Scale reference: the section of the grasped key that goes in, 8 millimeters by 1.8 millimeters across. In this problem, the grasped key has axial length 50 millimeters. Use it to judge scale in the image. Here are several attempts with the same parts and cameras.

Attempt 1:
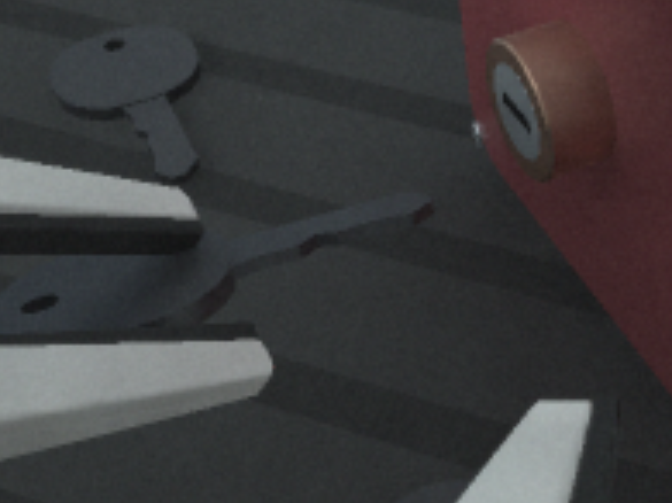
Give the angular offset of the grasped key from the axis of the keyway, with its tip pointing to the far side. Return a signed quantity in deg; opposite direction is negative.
-5

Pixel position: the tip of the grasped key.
(430, 203)

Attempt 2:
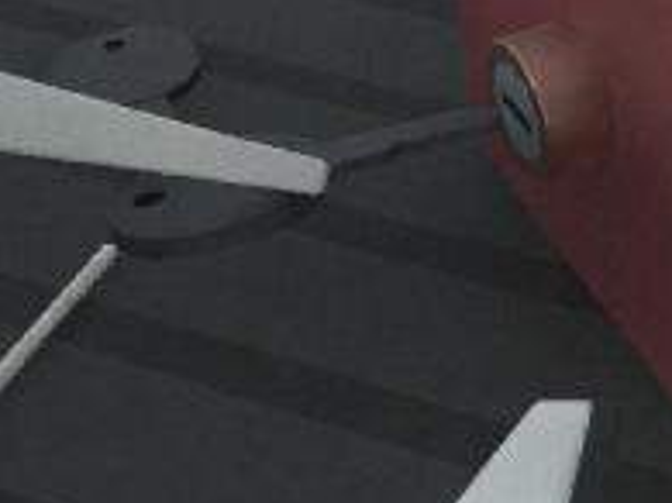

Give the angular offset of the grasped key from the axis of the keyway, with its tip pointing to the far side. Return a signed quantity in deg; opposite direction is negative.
-5

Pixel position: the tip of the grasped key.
(501, 116)

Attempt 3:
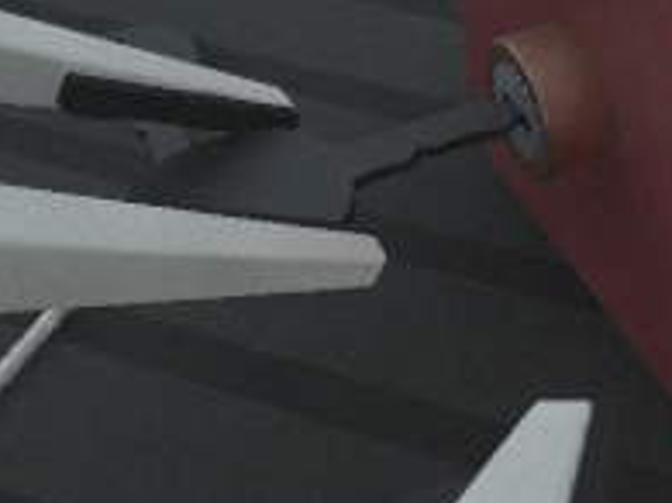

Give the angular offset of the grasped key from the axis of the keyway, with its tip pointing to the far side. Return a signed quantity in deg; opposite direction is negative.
0

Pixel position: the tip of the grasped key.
(515, 112)

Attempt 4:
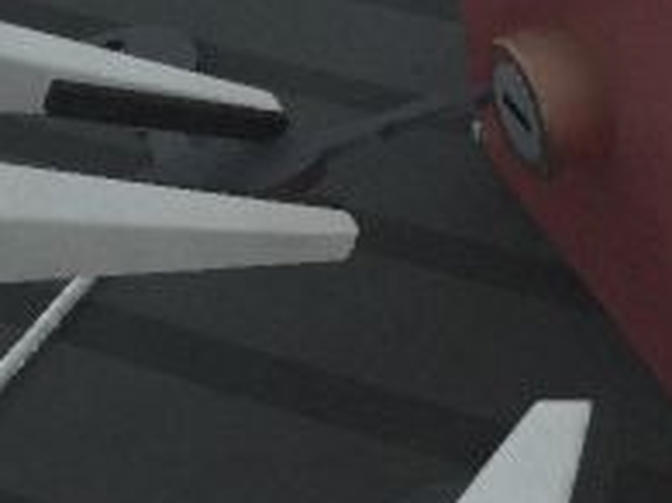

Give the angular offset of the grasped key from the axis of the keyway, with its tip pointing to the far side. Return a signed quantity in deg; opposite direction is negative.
0

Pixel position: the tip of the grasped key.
(488, 93)

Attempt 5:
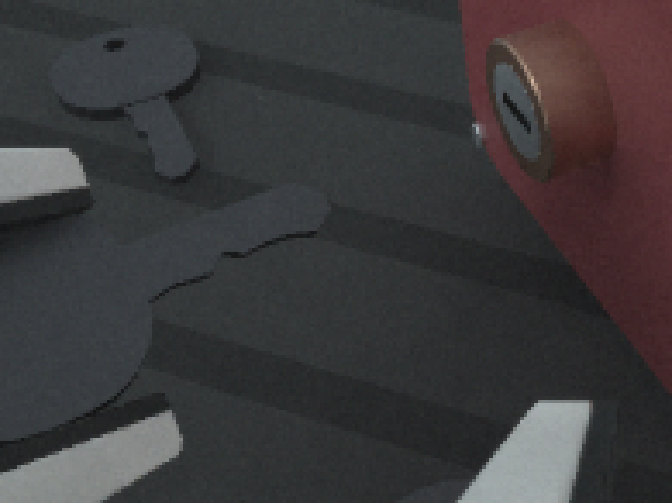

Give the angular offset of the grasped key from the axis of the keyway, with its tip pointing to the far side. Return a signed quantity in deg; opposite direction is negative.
10

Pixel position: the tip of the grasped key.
(325, 203)

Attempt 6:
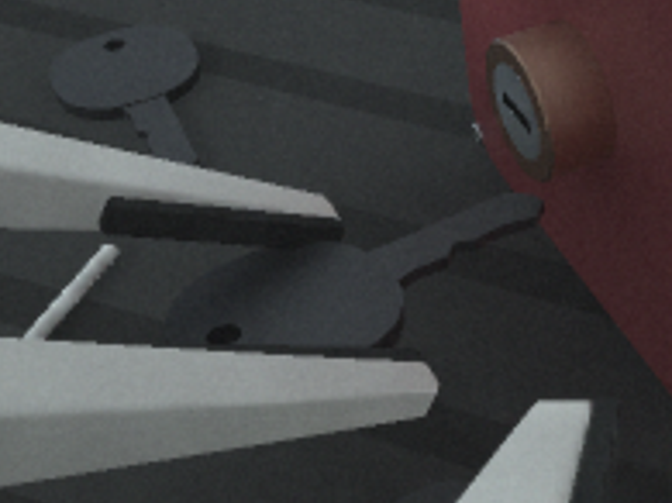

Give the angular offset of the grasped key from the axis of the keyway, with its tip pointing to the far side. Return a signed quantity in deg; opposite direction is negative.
11

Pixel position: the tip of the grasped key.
(539, 203)

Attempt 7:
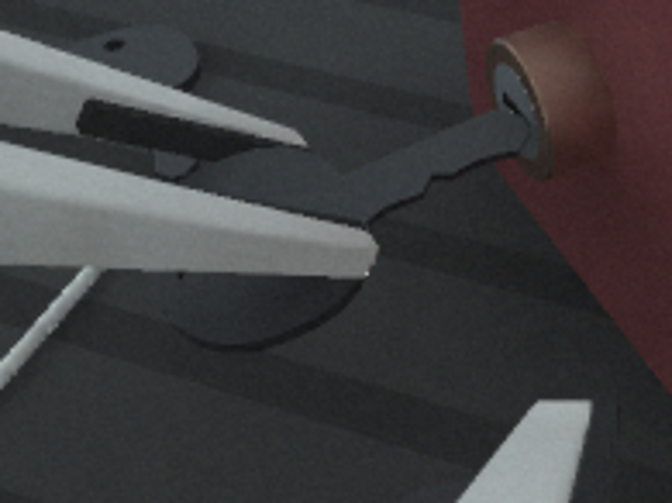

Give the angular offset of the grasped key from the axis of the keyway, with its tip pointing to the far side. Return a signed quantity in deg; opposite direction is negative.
-4

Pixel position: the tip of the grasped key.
(526, 126)

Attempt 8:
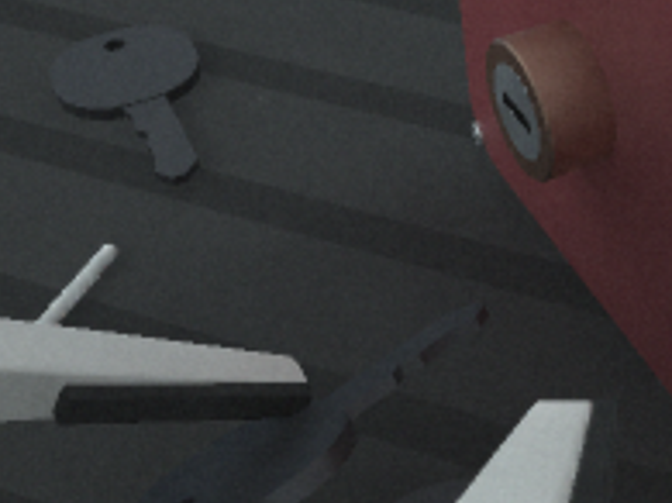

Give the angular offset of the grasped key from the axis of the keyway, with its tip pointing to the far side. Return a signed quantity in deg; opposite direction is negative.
13

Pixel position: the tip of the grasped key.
(481, 309)
